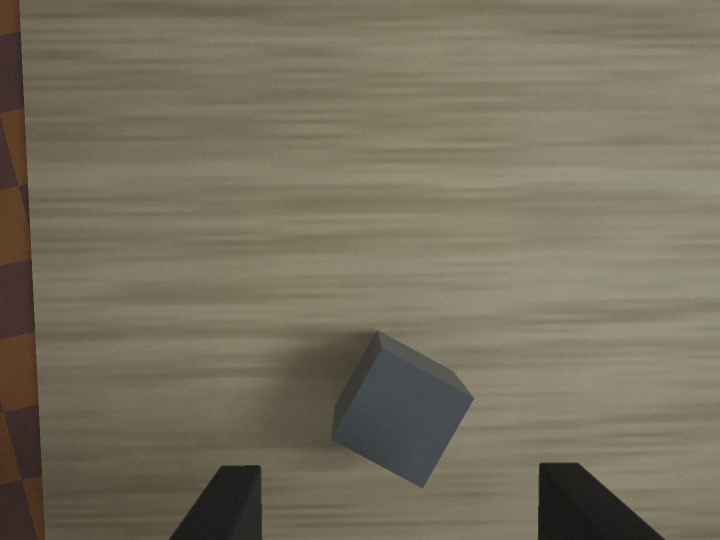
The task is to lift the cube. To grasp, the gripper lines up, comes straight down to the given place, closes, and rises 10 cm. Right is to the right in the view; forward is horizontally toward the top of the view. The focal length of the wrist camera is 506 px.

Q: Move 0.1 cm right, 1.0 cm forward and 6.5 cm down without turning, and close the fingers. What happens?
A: It's held firmly, and lifts cleanly.

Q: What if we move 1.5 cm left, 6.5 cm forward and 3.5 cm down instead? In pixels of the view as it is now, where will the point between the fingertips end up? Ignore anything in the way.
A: [336, 223]

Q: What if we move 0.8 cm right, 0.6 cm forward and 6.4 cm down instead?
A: [407, 397]
